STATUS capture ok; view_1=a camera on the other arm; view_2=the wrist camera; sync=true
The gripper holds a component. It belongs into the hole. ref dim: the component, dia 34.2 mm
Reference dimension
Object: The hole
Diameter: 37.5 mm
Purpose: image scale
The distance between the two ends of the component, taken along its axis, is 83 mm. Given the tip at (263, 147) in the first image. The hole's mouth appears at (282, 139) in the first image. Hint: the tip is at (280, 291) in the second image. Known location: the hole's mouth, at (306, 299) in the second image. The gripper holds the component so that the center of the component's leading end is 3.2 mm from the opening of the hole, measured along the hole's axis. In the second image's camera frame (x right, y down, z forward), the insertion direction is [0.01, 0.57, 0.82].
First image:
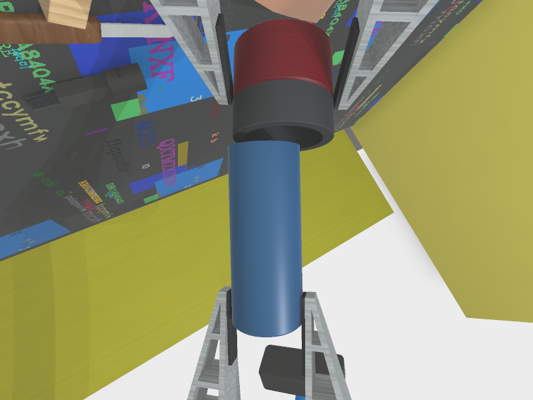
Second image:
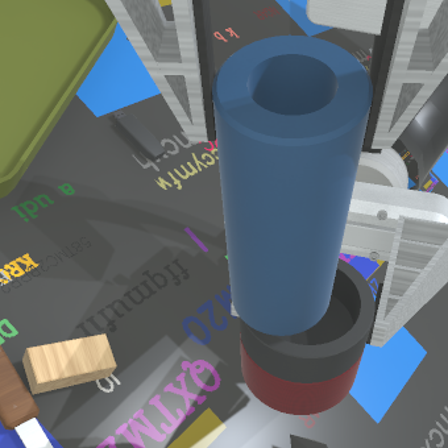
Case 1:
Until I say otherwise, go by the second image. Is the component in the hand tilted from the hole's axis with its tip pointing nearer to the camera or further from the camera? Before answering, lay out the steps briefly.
If it were straight, the component would be seen about 38° from end-on
It's seen about 32° from end-on
Its tail end leans 38 - 32 = 6° nearer to the camera, so its tip points further from the camera
=> Further
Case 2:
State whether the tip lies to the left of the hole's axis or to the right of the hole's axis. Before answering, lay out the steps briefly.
Tip at (280, 291), hole at (306, 299)
Gap along the axis ≈ 3.2 mm
Pushed straight in, it lands at (280, 297)
Its miss has a component of 26.5 px to the left
Scale that way ≈ 2.88 px/mm
Offset = 26.5 / 2.88 = 9.2 mm
=> Left
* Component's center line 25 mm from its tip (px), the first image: (264, 199)
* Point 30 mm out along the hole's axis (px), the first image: (283, 203)
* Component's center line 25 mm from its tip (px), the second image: (283, 248)
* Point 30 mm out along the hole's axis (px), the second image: (314, 239)
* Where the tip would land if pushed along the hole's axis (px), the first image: (263, 140)
